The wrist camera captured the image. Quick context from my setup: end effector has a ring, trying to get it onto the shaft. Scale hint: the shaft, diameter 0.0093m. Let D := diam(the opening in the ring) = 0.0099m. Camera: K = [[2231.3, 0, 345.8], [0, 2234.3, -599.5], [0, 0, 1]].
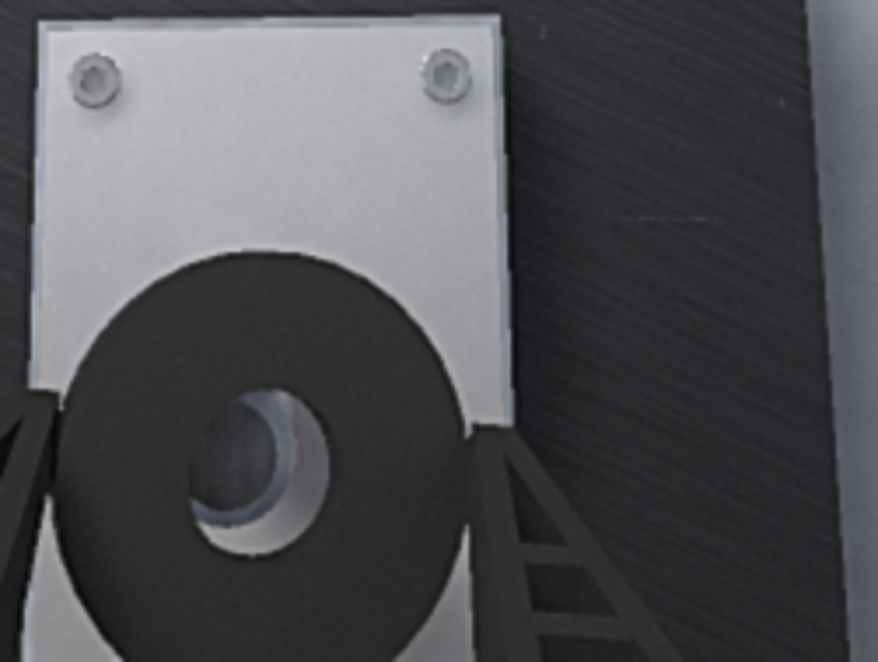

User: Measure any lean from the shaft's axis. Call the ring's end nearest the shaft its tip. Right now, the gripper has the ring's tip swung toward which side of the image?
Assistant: Left
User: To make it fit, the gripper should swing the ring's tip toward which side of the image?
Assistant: Right
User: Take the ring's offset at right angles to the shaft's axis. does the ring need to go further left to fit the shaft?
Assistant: yes
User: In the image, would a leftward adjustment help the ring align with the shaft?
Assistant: Yes
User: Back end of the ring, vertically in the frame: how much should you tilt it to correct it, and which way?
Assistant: 4°, down
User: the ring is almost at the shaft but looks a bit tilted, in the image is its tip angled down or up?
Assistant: its tip is angled down.
